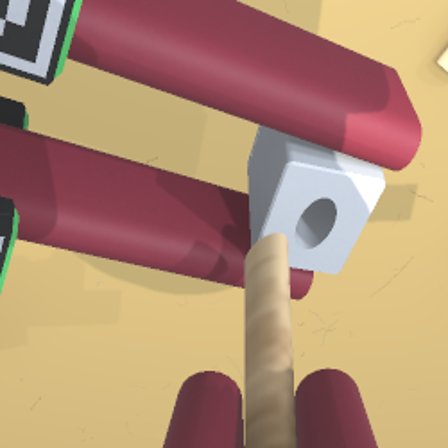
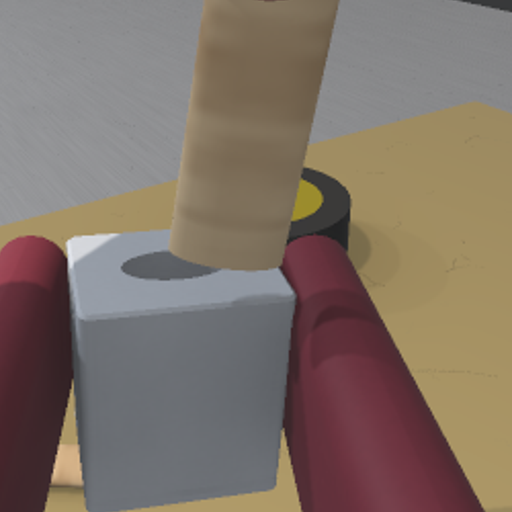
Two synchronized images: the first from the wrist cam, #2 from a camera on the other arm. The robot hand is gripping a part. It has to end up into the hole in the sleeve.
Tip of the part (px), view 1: [265, 253]
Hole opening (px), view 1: [315, 224]
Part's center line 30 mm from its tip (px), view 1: [269, 414]
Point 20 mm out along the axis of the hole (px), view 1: [327, 312]
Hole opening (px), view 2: [175, 264]
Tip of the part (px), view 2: [225, 255]
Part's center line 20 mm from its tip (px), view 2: [261, 57]
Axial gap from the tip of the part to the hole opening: 5.6 mm
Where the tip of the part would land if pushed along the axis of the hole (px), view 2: [222, 302]
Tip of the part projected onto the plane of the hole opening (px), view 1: [264, 230]
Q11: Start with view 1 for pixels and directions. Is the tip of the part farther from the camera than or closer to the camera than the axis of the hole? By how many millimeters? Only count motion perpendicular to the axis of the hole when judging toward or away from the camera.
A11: 0.0 mm
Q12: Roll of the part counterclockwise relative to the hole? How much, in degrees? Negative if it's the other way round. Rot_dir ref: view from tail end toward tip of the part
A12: -12
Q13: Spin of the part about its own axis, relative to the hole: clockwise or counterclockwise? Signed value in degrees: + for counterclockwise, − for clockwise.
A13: -12
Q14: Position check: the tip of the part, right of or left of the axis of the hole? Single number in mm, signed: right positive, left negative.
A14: -9.0
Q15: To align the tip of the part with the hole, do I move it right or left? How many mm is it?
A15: Right, 9.0 mm
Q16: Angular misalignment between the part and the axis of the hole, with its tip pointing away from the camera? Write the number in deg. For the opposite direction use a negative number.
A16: -6
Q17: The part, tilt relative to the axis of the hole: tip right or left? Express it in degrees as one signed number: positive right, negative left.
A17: 3
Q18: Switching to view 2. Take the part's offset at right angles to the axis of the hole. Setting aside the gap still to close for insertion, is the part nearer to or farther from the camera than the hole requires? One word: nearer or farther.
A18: nearer
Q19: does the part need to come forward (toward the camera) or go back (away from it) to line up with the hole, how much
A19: back, 7.3 mm
